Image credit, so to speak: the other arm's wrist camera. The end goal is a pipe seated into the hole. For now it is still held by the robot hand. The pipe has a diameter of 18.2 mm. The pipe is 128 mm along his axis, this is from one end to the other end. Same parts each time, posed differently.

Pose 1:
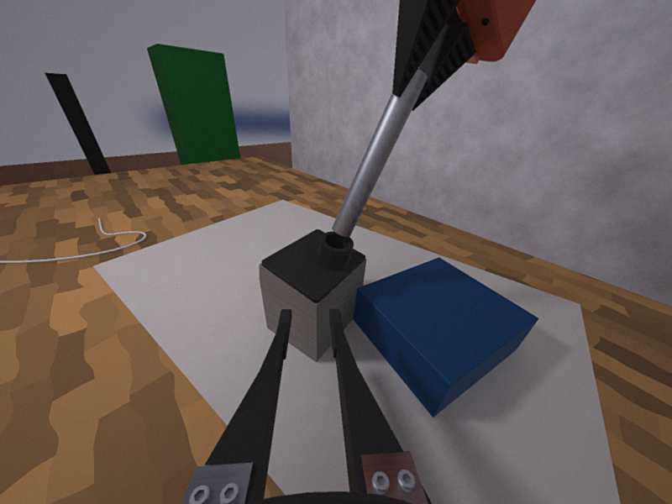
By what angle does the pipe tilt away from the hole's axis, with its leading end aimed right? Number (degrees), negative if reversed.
-12
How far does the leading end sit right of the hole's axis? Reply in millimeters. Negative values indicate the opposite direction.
+1.5
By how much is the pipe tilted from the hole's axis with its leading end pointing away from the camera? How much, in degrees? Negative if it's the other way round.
-15

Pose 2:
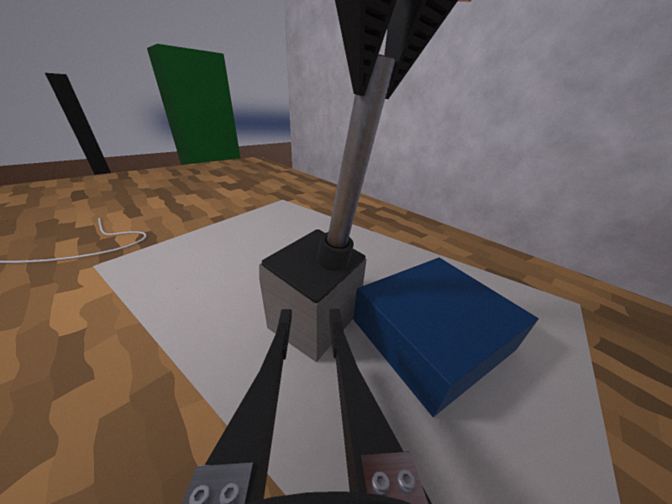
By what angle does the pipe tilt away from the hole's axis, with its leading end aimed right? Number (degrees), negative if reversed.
0
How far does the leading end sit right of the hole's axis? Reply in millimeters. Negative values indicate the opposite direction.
0.0
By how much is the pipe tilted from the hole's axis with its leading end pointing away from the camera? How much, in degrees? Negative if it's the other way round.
0

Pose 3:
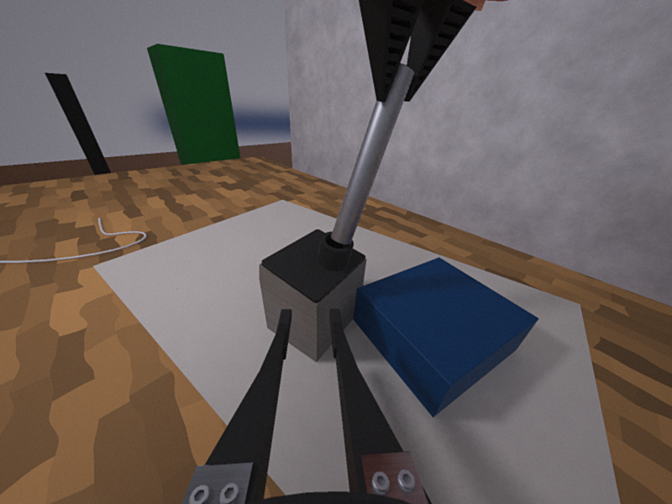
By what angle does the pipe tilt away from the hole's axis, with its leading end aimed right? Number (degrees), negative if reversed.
-6
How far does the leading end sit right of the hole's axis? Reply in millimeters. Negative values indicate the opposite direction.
+2.8
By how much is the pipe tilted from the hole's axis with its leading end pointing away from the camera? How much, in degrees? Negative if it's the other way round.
-15
